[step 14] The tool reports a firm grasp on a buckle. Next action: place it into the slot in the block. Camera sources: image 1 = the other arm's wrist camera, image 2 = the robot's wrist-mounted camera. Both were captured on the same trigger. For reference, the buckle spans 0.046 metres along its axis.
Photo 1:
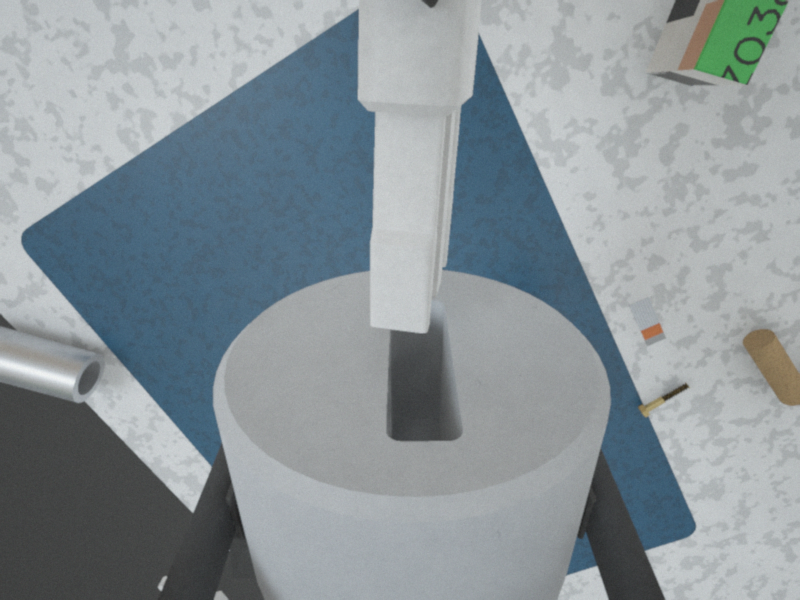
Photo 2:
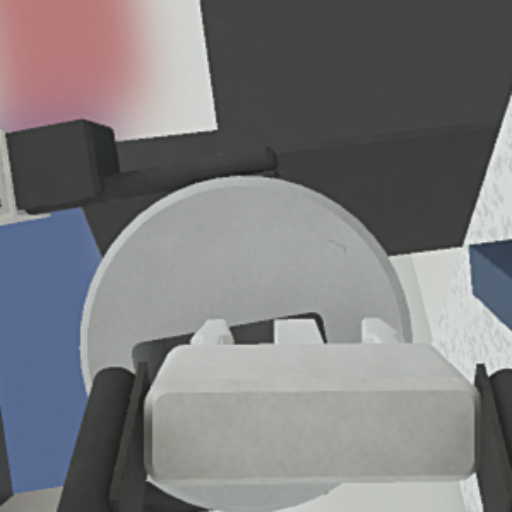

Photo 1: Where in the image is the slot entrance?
(420, 356)

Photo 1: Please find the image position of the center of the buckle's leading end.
(414, 288)

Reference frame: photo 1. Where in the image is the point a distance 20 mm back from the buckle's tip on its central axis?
(422, 154)

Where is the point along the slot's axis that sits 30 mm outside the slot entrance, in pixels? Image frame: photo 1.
(424, 132)

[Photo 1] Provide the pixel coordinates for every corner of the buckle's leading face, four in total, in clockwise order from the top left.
(405, 257), (446, 261), (426, 333), (369, 326)

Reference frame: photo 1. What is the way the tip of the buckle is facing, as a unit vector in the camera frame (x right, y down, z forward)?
[-0.05, 0.91, 0.42]

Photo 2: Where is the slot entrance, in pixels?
(229, 354)

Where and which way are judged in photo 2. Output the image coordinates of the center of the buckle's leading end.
(294, 343)

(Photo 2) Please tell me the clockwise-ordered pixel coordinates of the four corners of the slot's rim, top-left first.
(129, 344), (321, 310), (331, 365), (138, 398)

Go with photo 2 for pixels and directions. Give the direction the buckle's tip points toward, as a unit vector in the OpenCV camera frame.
[-0.04, 0.03, 1.00]

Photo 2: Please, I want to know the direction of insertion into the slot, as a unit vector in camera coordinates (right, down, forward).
[0.05, 0.07, 1.00]

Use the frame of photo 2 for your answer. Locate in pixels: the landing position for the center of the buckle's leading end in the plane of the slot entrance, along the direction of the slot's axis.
(295, 338)

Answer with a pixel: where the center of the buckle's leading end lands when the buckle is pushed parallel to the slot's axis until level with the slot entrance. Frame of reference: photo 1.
(413, 315)

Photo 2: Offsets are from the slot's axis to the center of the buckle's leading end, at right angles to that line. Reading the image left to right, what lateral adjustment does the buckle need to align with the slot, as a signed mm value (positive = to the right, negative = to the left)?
-11 mm

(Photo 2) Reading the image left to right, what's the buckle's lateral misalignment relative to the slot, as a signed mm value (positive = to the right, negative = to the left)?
+11 mm

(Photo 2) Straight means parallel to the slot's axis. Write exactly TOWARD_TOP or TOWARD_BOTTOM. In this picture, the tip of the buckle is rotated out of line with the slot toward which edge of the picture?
TOWARD_TOP

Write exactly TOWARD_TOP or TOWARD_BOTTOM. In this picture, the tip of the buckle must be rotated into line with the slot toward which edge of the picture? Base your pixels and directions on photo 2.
TOWARD_BOTTOM

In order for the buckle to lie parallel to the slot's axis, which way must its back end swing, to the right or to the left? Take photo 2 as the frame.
Left

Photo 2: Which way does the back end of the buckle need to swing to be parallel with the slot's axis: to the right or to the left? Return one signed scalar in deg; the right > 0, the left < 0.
-5

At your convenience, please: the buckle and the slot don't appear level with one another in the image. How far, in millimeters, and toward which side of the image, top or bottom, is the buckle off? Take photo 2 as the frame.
Toward the top, 3 mm

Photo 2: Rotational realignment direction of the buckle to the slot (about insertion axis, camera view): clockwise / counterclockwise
counterclockwise

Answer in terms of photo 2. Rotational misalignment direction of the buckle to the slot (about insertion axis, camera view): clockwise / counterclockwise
clockwise

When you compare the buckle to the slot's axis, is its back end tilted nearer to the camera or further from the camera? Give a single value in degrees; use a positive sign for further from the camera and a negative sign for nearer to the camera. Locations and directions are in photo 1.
5

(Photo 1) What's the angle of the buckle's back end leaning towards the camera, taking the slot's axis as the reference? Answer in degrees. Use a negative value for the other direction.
-5

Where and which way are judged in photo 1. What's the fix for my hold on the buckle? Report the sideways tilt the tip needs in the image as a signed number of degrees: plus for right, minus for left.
3°

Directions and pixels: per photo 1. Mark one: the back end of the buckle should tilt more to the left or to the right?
left
